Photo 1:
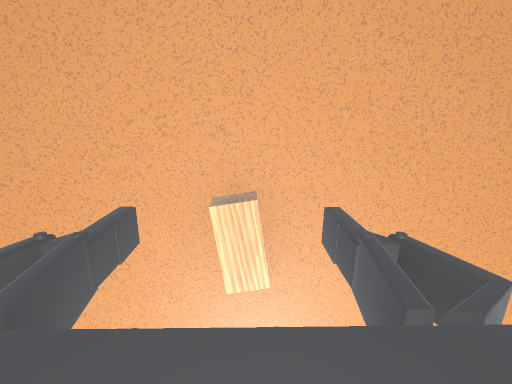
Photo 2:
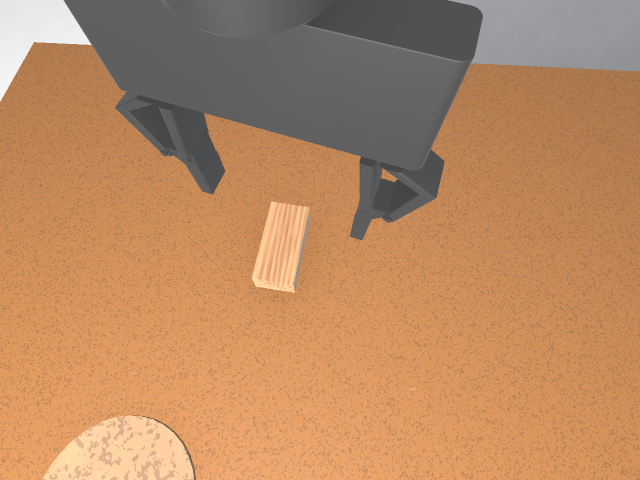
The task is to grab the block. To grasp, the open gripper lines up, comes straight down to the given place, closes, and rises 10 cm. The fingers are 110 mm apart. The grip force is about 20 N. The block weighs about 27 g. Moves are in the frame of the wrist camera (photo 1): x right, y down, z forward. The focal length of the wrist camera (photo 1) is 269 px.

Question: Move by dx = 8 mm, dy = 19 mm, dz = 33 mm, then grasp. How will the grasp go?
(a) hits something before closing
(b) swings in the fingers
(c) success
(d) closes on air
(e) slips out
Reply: c

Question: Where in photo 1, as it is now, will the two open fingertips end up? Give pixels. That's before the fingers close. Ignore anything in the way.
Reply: [169, 246] and [322, 245]

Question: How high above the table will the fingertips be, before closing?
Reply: 12 mm
